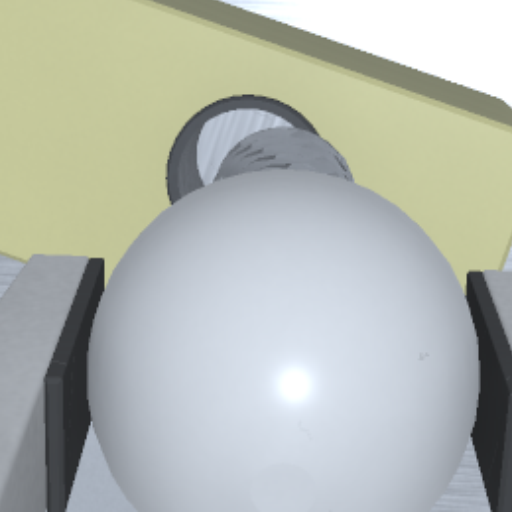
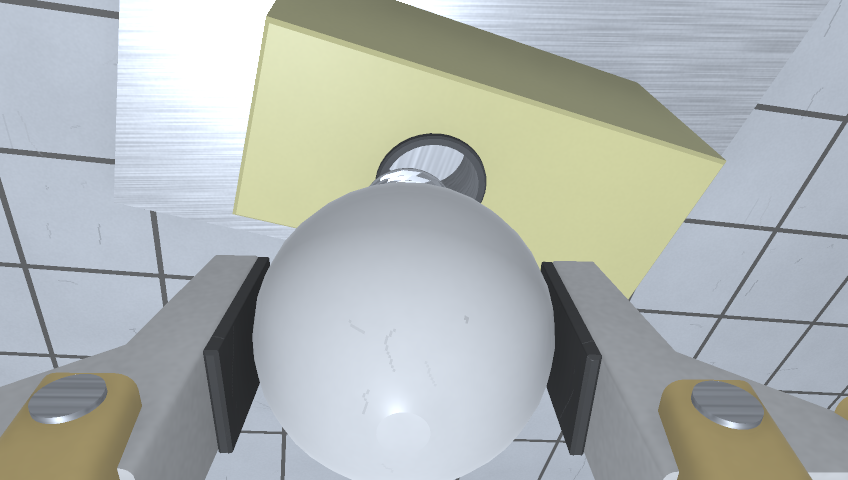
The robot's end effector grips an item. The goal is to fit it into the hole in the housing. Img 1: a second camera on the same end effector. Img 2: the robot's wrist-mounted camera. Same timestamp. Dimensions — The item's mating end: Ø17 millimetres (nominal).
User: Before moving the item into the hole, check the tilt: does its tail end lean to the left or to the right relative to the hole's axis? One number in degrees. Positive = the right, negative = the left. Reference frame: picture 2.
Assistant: -2

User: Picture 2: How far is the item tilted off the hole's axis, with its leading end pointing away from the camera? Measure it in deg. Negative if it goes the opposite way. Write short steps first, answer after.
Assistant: If it were straight, the item would be seen about 33° from end-on
It's seen about 21° from end-on
Its tail end leans 33 - 21 = 12° nearer to the camera, so its leading end points further from the camera
Answer: +12

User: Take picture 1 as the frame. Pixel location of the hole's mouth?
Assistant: (247, 178)

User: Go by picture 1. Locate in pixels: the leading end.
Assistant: (283, 190)

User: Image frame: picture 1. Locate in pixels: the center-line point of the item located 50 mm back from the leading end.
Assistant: (283, 459)

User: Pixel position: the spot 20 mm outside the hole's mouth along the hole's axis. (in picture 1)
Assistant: (230, 214)

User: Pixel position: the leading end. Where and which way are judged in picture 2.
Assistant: (407, 212)

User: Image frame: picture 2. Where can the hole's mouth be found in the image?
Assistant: (431, 188)

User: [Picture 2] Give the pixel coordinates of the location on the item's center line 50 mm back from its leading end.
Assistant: (403, 406)

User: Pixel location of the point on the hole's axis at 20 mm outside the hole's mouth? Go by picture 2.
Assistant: (443, 252)

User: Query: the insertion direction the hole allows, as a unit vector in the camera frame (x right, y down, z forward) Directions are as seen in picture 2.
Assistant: [-0.08, -0.58, 0.81]

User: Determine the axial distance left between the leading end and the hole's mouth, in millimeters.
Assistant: 7.6 mm

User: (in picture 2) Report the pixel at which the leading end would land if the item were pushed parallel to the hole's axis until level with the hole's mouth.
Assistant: (405, 190)

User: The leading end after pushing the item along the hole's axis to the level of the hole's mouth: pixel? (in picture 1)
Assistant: (286, 178)

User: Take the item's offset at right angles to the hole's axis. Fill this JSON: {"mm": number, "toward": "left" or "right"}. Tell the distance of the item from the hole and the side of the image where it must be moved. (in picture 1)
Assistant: {"mm": 4.9, "toward": "left"}

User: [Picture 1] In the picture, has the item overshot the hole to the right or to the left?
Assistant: It has overshot to the right.
